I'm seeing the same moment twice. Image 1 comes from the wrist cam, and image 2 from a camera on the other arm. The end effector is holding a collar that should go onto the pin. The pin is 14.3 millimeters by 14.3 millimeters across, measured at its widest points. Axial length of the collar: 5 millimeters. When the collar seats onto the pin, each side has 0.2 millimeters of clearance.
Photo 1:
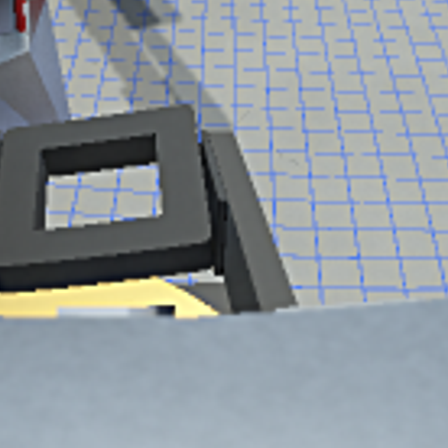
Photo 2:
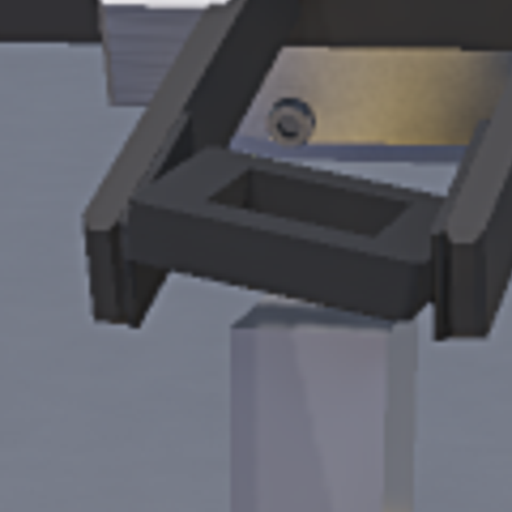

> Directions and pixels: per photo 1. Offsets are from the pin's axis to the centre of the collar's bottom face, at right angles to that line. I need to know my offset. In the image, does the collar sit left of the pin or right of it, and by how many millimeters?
Left of it, 1.8 mm
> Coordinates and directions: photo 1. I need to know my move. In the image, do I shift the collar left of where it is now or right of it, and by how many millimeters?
Right of it, 1.8 mm
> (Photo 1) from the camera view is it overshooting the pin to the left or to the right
to the left
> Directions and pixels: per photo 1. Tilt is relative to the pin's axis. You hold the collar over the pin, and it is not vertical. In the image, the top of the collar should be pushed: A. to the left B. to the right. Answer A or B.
B
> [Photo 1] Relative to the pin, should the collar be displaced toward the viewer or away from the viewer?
Toward the viewer
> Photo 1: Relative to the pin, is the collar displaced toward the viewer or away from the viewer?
Away from the viewer
